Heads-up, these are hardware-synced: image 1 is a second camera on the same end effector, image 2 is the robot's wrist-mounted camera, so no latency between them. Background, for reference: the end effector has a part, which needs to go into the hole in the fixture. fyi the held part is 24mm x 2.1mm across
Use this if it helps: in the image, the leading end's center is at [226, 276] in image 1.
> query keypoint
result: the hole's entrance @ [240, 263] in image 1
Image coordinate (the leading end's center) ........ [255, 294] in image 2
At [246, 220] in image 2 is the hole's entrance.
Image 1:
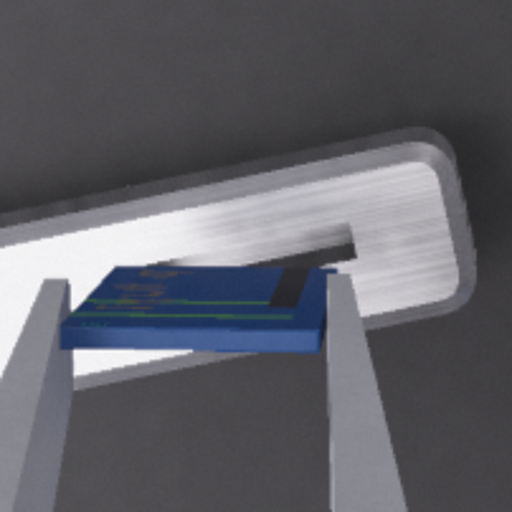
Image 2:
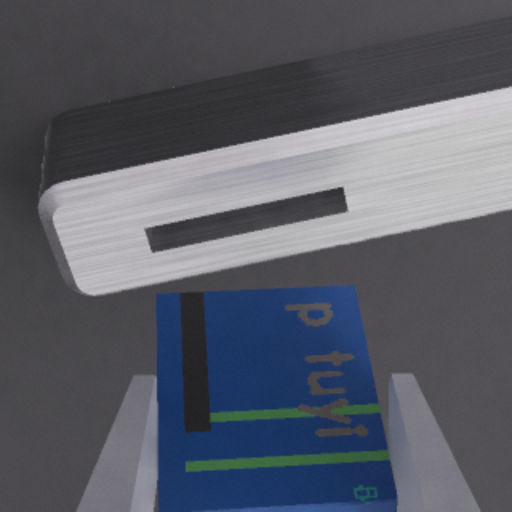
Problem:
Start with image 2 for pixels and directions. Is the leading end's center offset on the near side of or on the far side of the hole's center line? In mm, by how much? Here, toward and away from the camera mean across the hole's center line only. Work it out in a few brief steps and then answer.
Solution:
Leading end at [255, 294], hole at [246, 220]
Gap along the axis ≈ 13.0 mm
Pushed straight in, it lands at [248, 225]
Its miss has a component of 6.0 px to the far side
Scale that way ≈ 6.02 px/mm
Offset = 6.0 / 6.02 = 1.0 mm
Answer: far side, 1.0 mm

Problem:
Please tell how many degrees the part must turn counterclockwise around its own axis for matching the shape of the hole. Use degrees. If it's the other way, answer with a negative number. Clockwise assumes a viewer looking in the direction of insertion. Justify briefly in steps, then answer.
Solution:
Across its leading end, its midline runs from [156, 299] to [354, 290]
Matched to the hole, that would run from [159, 314] to [352, 274]
So it's rolled about 12° clockwise
Answer: 12

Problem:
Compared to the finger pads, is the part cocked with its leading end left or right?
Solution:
left
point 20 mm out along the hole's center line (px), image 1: [221, 297]
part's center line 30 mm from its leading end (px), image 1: [191, 335]
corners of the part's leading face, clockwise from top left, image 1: [115, 264], [338, 267], [338, 287], [115, 284]
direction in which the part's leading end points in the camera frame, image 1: [0.07, 0.04, 1.00]
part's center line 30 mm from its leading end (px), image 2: [277, 498]
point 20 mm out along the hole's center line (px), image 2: [258, 330]
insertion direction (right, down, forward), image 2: [-0.09, -0.51, 0.85]
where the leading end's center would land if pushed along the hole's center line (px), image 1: [238, 255]
